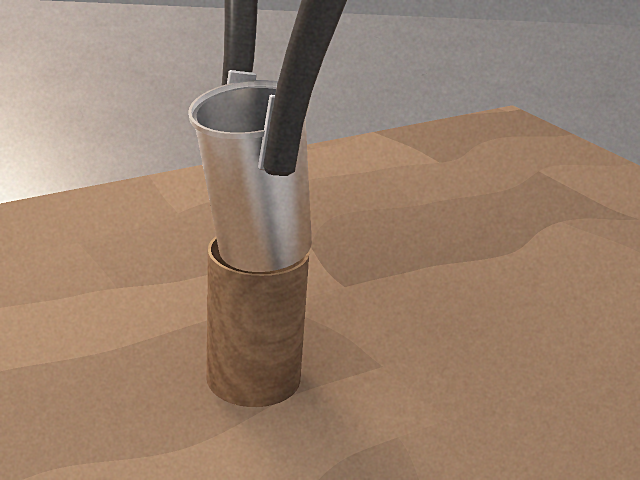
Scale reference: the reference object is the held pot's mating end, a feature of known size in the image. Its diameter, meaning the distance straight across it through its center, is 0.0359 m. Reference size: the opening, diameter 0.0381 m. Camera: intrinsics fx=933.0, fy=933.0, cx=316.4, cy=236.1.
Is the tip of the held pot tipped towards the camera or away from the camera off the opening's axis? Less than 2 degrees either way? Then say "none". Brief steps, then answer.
If it were straight, the held pot would be seen about 61° from end-on
It's seen about 56° from end-on
Its top leans 61 - 56 = 5° towards the camera, so its tip points away from the camera
So: Away

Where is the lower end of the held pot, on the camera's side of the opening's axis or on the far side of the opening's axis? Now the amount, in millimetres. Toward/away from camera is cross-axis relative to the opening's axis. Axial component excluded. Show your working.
Tip at (265, 244), opening at (258, 249)
Gap along the axis ≈ 8.9 mm
Pushed straight in, it lands at (264, 264)
Its miss has a component of 14.4 px towards the camera
Scale that way ≈ 1.26 px/mm
Offset = 14.4 / 1.26 = 11.4 mm
So: Camera's side, 11.4 mm

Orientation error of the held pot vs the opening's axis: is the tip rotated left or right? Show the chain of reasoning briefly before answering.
Tip at (265, 244)
50 mm back along its center line: (251, 128)
If it were straight, that would be at (270, 122)
The difference has a component of 18.9 px left
At about 2.81 px/mm, that's 18.9 / 2.81 = 6.7 mm
Its top leans asin(6.7 / 50) = 8° that way, so its tip points right
So: Right

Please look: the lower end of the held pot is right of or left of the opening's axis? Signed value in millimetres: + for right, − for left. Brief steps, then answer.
Tip at (265, 244), opening at (258, 249)
Gap along the axis ≈ 8.9 mm
Pushed straight in, it lands at (264, 264)
Its miss has a component of 6.3 px right
Scale that way ≈ 2.54 px/mm
Offset = 6.3 / 2.54 = 2.5 mm
So: +2.5

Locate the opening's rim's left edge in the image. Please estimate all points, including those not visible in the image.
(211, 247)

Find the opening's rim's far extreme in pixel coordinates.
(259, 227)

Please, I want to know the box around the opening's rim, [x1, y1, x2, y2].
[211, 227, 306, 273]

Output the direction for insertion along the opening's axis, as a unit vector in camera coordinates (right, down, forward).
[-0.06, 0.88, 0.48]

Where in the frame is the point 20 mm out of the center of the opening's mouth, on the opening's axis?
(260, 204)

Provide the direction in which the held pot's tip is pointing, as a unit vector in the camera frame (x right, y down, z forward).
[0.07, 0.83, 0.56]

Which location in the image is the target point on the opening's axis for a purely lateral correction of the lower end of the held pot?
(259, 230)
